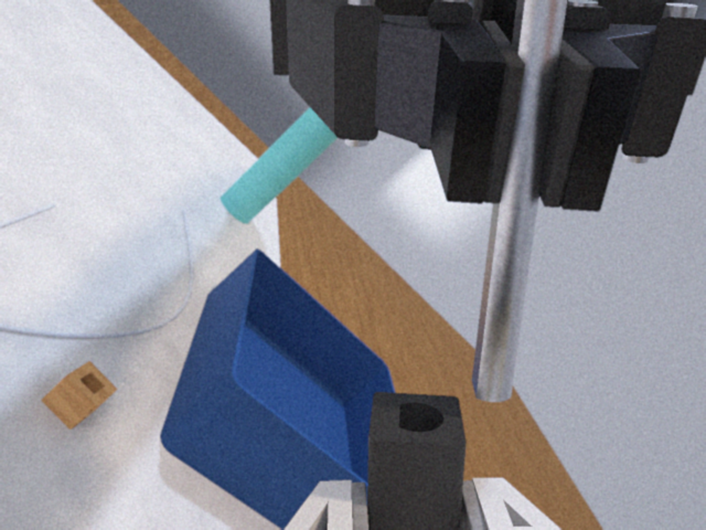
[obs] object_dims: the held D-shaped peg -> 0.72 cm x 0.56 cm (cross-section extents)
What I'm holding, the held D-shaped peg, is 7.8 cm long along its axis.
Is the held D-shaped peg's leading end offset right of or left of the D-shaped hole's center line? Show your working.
Tip at [487, 390], D-shaped hole at [416, 416]
Gap along the axis ≈ 3.1 mm
Pushed straight in, it lands at [485, 408]
Its miss has a component of 68.5 px right
Scale that way ≈ 6.68 px/mm
Offset = 68.5 / 6.68 = 10.3 mm
So: right
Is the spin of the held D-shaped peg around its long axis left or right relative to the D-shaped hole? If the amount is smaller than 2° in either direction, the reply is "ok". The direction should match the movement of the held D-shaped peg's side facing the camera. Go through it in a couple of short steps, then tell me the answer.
Across its tip, its midline runs from [468, 388] to [505, 391]
Matched to the D-shaped hole, that would run from [468, 388] to [505, 391]
So it's rolled about 0°
So: ok
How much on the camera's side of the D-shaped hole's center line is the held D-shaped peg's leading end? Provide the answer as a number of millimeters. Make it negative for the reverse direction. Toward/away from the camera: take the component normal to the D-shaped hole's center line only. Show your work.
Tip at [487, 390], D-shaped hole at [416, 416]
Gap along the axis ≈ 3.1 mm
Pushed straight in, it lands at [485, 408]
Its miss has a component of 16.1 px away from the camera
Scale that way ≈ 3.43 px/mm
Offset = 16.1 / 3.43 = 4.7 mm
So: -4.7
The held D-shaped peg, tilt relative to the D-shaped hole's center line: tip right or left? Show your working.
Tip at [487, 390]
50 mm back along its center line: [532, 41]
If it were straight, that would be at [517, 39]
The difference has a component of 15.3 px right
At about 8.07 px/mm, that's 15.3 / 8.07 = 1.9 mm
Its rear end leans asin(1.9 / 50) = 2° that way, so its tip points left
So: left
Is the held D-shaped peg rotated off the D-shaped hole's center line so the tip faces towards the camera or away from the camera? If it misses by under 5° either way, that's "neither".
neither
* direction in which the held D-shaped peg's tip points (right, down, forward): [-0.05, 0.96, 0.27]
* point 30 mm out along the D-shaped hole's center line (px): [425, 220]
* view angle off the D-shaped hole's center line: 59°
